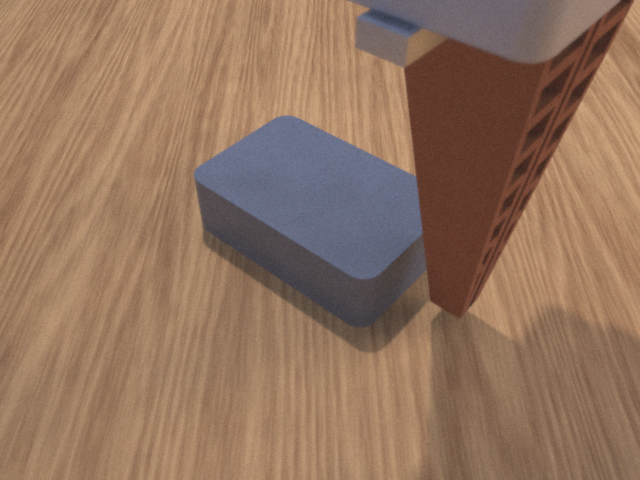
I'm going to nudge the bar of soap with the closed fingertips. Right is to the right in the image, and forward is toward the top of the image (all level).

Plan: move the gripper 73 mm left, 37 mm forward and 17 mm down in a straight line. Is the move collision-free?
No.
